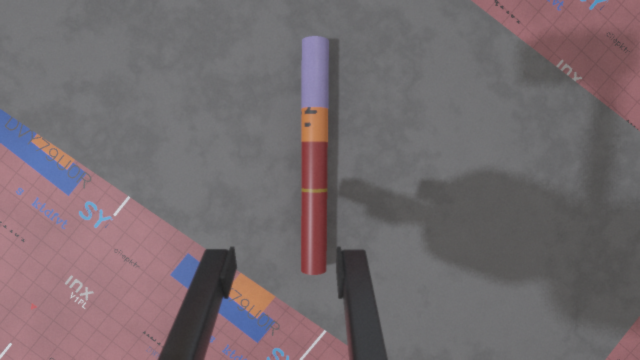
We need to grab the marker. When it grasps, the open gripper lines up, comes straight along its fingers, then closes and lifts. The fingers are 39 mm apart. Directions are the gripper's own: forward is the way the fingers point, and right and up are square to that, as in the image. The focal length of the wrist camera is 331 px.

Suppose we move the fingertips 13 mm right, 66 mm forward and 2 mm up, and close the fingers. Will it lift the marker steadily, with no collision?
No

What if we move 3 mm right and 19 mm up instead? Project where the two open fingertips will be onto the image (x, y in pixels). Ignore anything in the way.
[238, 215] and [346, 216]

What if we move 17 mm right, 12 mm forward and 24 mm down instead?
[284, 279] and [369, 279]

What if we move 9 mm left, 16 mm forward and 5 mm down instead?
[223, 240] and [312, 240]

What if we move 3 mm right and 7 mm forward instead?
[246, 243] and [341, 243]
